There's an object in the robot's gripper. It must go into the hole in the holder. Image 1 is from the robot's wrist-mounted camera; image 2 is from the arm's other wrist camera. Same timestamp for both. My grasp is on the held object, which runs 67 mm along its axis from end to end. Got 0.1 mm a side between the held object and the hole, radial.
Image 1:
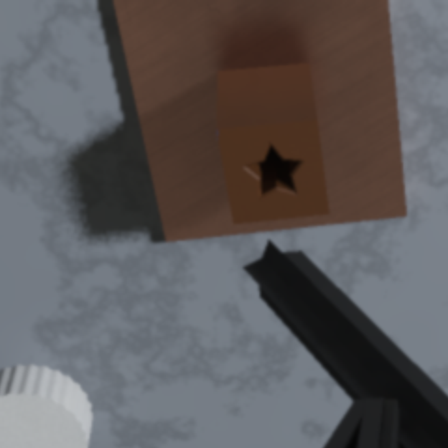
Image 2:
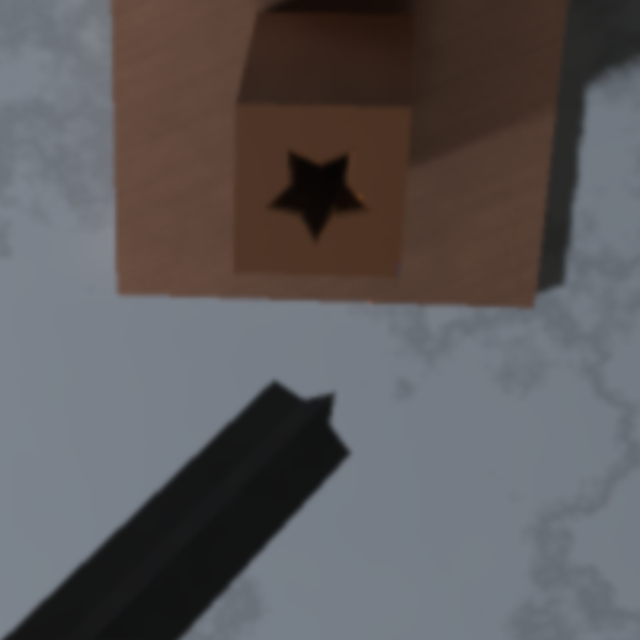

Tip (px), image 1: (273, 267)
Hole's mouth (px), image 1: (274, 173)
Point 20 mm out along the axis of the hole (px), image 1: (277, 219)
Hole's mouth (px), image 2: (319, 192)
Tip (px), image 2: (303, 426)
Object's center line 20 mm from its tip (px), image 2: (207, 524)
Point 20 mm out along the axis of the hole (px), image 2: (310, 267)
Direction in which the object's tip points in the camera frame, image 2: [0.48, -0.52, 0.71]
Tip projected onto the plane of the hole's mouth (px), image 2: (325, 229)
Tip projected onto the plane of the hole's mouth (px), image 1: (267, 152)

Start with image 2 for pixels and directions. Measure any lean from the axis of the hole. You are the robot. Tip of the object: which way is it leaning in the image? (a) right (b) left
a

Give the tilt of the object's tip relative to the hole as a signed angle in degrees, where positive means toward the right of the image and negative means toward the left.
+21°

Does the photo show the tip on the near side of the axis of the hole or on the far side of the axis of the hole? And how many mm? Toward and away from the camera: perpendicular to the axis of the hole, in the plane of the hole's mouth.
4 mm to the far side

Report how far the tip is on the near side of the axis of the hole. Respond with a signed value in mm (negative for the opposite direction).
-4

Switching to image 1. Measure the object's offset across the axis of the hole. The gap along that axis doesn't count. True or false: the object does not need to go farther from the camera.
False

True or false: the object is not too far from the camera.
True
